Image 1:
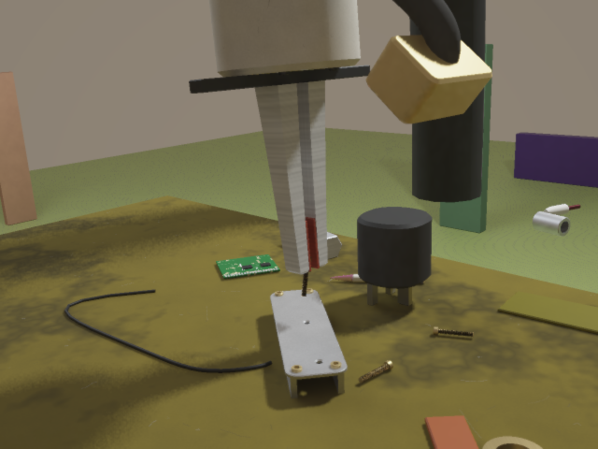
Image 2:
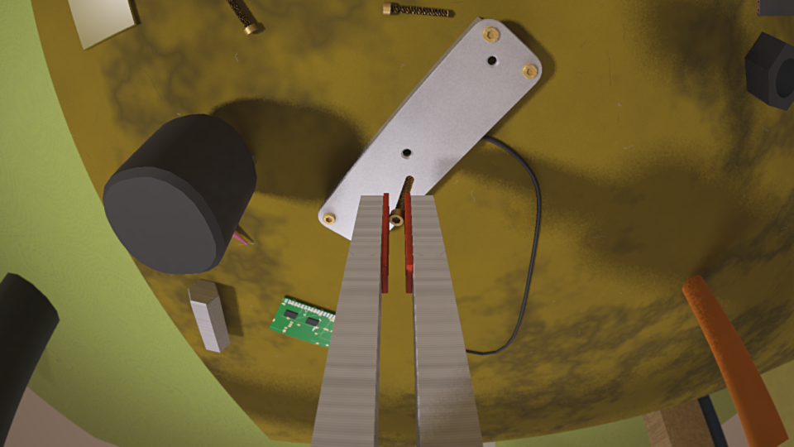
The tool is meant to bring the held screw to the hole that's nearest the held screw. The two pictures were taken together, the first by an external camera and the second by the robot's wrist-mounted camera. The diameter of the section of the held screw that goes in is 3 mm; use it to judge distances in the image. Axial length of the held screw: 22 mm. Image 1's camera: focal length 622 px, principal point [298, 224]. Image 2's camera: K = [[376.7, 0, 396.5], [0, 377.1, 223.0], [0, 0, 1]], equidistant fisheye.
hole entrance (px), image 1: [306, 322]
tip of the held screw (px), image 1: [303, 296]
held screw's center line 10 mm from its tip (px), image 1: [305, 278]
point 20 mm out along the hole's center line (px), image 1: [305, 288]
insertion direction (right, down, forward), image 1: [0.04, 0.96, 0.28]
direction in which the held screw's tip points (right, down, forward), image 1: [-0.09, 0.99, 0.12]
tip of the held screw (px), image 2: [410, 179]
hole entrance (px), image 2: [407, 153]
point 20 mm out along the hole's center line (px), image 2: [408, 184]
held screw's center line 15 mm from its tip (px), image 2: [400, 206]
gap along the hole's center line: 15.4 mm
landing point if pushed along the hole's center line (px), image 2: [408, 156]
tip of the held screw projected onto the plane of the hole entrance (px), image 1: [304, 322]
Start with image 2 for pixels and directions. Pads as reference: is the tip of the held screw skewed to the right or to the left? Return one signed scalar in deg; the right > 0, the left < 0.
+12.0
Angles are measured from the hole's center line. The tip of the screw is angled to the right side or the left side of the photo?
It is angled to the right side.
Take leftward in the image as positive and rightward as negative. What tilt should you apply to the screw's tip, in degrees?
12.1°
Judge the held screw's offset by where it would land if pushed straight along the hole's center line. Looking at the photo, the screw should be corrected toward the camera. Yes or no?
Yes
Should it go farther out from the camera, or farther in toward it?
Farther in toward the camera, 1.0 mm.
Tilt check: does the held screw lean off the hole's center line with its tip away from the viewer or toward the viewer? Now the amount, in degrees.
0.3° toward
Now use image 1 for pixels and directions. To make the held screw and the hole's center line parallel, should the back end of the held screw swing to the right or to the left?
left
